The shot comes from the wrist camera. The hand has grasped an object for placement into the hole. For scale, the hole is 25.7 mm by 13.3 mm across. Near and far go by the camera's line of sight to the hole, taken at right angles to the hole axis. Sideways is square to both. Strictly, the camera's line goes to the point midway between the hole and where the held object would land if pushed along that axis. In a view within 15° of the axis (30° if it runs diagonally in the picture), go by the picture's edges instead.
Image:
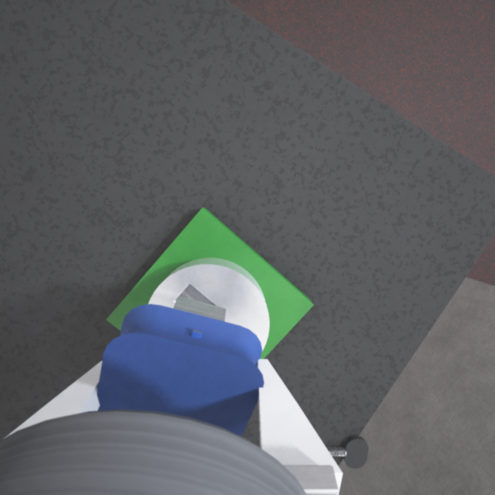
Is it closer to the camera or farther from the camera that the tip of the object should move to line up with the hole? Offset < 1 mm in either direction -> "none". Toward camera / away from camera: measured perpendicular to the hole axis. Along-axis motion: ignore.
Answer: farther
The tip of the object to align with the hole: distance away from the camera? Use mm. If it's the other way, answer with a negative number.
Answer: 8
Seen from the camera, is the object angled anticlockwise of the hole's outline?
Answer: Yes
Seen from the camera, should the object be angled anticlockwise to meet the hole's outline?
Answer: No
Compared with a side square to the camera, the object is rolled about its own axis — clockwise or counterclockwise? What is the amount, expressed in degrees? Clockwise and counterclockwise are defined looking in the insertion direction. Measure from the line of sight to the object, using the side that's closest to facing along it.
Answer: clockwise, 2 degrees
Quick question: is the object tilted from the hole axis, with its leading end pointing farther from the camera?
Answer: no
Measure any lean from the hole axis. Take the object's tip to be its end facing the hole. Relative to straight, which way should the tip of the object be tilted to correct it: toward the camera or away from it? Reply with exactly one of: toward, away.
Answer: away
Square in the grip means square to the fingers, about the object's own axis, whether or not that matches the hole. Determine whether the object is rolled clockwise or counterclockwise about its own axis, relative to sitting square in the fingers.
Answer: clockwise
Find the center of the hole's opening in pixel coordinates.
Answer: (198, 306)
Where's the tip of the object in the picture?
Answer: (199, 311)
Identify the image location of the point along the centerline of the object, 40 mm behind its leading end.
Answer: (183, 375)
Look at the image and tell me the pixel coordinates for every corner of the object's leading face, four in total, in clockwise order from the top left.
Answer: (179, 296), (224, 308), (218, 325), (174, 314)
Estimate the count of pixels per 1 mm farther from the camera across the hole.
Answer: 1.6
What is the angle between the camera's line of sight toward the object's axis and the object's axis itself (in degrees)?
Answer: 36 degrees
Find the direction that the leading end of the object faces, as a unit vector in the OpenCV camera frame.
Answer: [0.00, -0.40, 0.92]
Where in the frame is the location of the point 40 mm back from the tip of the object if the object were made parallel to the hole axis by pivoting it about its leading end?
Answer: (185, 349)
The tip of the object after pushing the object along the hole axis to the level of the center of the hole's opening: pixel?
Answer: (205, 293)
